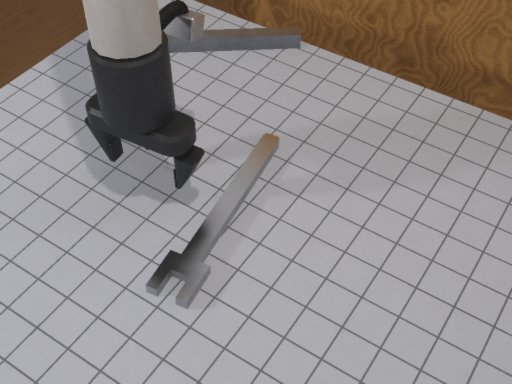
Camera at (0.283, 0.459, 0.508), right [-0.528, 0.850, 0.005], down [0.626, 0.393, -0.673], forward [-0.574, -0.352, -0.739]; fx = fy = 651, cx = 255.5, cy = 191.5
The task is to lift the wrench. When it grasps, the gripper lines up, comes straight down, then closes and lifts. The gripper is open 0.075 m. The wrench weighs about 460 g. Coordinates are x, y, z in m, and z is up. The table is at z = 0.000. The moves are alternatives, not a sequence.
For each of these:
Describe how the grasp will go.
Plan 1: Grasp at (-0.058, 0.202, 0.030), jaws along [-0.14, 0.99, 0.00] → The fingers miss it, and close on air.
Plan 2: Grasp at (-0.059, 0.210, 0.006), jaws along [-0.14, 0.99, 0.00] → It's held firmly, and lifts cleanly.
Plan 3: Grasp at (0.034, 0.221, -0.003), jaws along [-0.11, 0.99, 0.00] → A finger hits the table on the way in.
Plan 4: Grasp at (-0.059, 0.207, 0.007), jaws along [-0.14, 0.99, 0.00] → It's held firmly, and lifts cleanly.
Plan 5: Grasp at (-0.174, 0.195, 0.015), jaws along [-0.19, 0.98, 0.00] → The fingers miss it, and close on air.
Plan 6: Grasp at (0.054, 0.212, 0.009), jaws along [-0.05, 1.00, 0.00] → It slips out as the fingers close.
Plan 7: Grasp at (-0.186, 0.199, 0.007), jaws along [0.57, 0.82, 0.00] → It slips out as the fingers close.
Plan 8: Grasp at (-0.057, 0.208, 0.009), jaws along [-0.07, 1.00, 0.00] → It's held firmly, and lifts cleanly.
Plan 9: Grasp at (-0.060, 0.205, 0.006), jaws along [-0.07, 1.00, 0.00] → It's held firmly, and lifts cleanly.
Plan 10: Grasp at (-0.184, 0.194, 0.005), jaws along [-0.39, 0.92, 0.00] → It swings in the fingers, since they grip too far from its center of mass.
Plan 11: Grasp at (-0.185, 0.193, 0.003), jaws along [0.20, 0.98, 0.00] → It swings in the fingers, since they grip too far from its center of mass.
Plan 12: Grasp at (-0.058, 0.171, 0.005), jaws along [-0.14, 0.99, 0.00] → A finger hits the wrench on the way in.
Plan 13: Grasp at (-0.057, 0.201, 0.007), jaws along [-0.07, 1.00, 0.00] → It's held firmly, and lifts cleanly.
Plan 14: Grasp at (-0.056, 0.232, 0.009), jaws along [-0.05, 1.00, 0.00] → It's held firmly, and lifts cleanly.
